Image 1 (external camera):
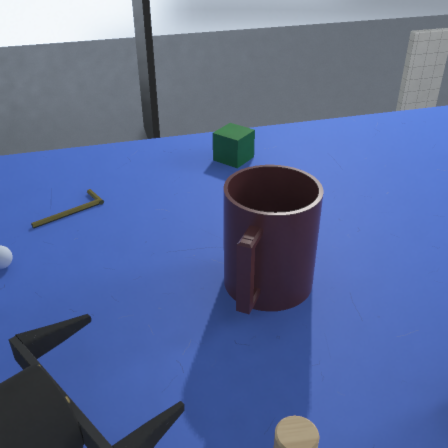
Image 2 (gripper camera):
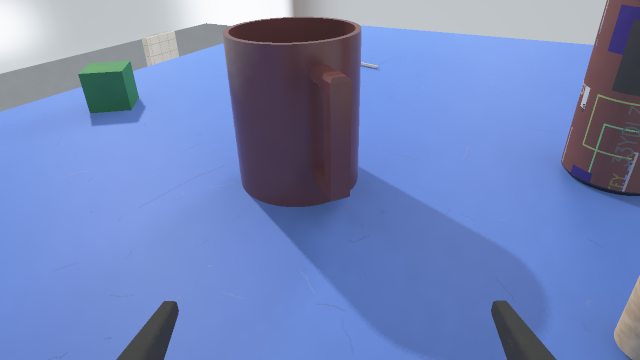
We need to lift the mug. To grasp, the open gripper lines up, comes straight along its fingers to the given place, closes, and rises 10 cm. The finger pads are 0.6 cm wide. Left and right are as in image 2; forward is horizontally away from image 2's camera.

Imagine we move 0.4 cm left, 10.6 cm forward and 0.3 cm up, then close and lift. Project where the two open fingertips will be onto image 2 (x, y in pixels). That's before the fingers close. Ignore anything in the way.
(225, 157) and (419, 155)

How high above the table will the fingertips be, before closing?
4.7 cm

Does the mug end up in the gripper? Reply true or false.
false
